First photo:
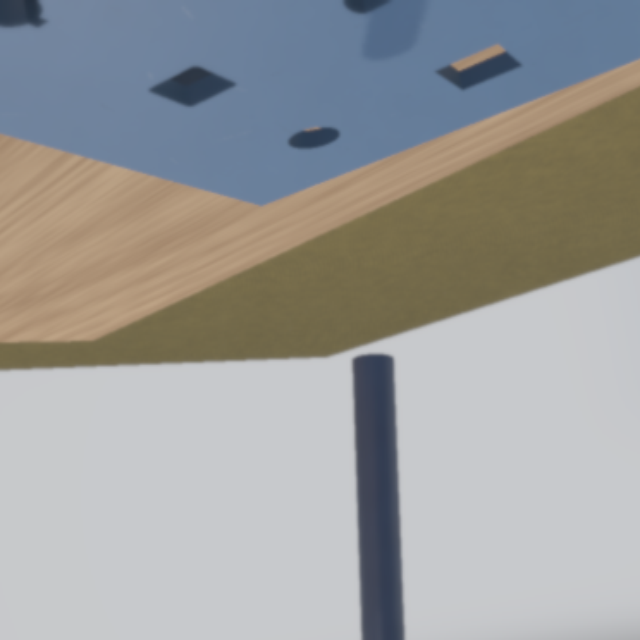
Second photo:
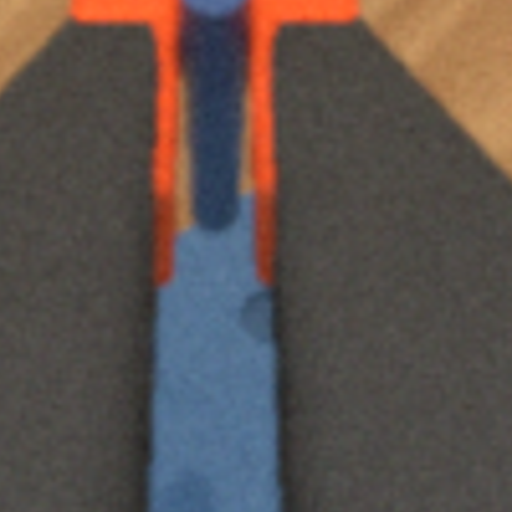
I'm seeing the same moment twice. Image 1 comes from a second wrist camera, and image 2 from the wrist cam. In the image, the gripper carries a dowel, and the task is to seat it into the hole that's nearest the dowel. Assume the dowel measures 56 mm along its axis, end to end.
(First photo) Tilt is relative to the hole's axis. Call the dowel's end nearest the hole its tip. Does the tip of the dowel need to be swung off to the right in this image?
No.
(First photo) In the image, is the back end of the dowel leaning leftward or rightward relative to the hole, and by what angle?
Leftward, 8.0°
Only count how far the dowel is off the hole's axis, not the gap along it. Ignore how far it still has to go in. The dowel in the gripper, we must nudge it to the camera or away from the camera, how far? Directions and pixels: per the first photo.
To the camera, 2 mm.
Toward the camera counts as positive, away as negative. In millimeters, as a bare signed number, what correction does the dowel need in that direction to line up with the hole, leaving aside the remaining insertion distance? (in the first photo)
2
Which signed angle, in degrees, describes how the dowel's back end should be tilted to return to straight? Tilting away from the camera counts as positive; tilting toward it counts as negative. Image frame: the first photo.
+8.3°
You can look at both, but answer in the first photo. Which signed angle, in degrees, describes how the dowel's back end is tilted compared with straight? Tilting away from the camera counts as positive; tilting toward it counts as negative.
-8.3°
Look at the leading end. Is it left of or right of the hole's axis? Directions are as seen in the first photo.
Right
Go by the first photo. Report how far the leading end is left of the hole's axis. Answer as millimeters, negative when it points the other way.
-2
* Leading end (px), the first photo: [373, 359]
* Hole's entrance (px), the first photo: [314, 138]
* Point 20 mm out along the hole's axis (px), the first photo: [347, 325]
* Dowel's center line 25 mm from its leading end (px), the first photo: [381, 592]
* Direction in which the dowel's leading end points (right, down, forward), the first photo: [-0.03, -0.99, 0.12]
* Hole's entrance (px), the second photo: [268, 316]
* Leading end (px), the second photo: [214, 207]
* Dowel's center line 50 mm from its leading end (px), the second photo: [214, 11]
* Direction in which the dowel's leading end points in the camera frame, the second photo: [0.00, 0.40, 0.92]
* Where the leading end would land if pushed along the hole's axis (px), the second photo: [248, 298]
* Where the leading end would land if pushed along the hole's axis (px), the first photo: [333, 141]
